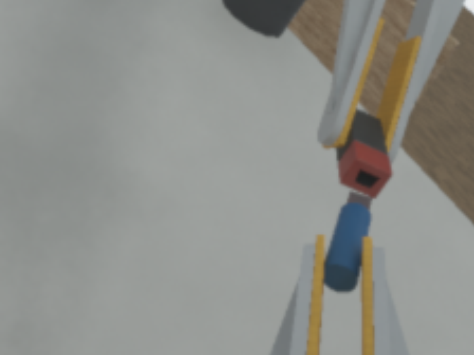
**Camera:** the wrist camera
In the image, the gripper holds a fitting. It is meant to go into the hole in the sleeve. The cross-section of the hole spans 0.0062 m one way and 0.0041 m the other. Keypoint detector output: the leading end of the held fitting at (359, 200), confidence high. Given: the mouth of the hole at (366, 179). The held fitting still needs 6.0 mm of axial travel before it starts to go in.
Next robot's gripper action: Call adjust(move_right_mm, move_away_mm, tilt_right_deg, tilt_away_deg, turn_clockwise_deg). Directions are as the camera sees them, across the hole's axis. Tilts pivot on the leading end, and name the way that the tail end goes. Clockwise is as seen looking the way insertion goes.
adjust(2.6, -1.0, 12, 13, 17)
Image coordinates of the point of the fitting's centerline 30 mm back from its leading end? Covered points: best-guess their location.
(339, 277)
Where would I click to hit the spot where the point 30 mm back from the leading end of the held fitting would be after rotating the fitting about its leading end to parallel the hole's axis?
(374, 301)
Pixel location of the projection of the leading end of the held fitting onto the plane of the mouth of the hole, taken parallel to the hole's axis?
(356, 184)
